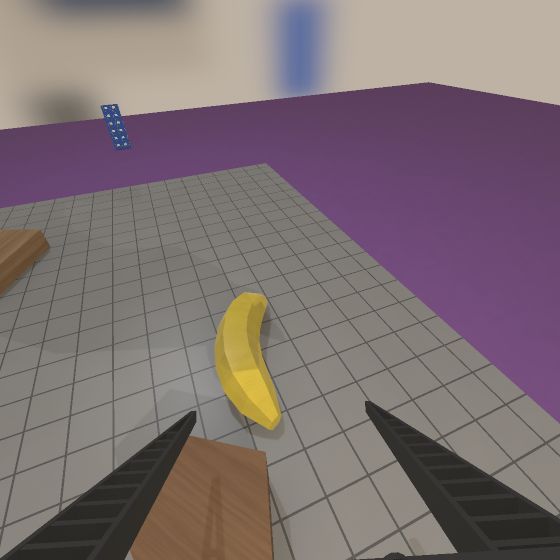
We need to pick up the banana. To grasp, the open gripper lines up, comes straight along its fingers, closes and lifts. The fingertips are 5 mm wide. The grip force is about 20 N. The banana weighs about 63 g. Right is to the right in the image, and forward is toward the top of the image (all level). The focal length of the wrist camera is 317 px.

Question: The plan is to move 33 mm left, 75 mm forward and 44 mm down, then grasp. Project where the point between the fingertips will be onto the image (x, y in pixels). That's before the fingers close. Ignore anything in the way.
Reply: (237, 345)

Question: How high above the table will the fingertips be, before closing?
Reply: 14 mm

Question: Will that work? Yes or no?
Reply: Yes

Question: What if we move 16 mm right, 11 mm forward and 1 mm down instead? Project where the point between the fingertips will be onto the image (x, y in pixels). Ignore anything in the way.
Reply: (314, 391)

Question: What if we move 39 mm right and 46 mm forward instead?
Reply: (347, 333)

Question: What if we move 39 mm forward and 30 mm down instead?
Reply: (281, 375)
